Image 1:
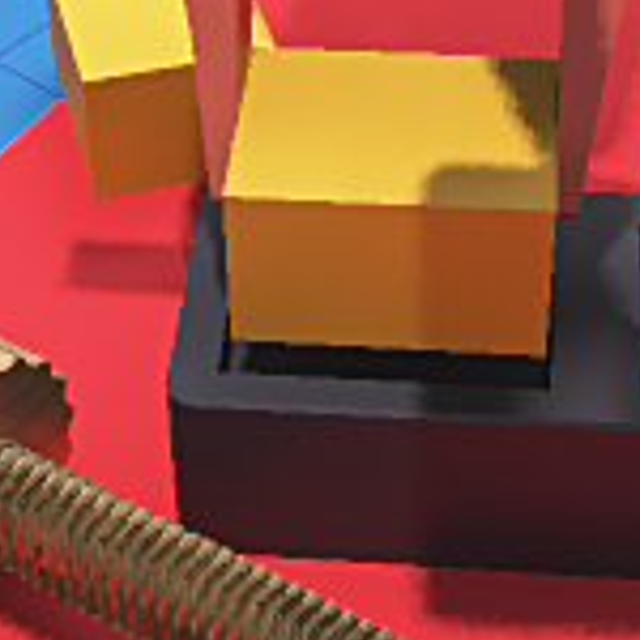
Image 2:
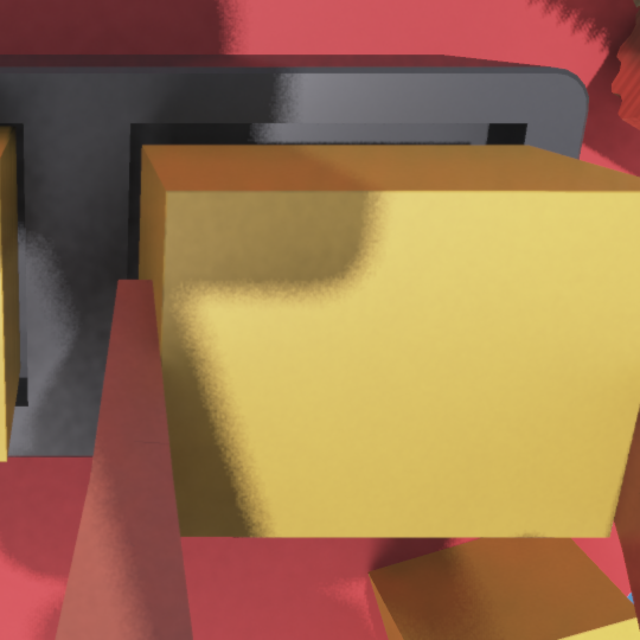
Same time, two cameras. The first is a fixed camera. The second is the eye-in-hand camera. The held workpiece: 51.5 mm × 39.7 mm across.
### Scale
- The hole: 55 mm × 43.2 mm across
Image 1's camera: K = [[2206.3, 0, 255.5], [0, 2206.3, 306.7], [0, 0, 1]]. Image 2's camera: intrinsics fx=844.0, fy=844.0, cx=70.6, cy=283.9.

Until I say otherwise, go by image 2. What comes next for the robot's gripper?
It's lined up and straight, so guide it straight in.
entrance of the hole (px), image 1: [391, 293]
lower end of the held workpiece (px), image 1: [395, 268]
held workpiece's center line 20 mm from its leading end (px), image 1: [396, 177]
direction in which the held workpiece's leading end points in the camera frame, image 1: [0.03, 0.74, 0.67]
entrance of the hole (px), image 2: [315, 272]
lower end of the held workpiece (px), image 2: [321, 286]
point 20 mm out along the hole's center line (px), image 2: [359, 319]
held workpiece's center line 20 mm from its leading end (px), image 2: [369, 339]
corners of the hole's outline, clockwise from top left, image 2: [130, 123], [527, 123], [481, 406], [124, 406]
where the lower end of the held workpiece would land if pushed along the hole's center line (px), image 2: [311, 275]
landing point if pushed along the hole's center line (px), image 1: [394, 291]
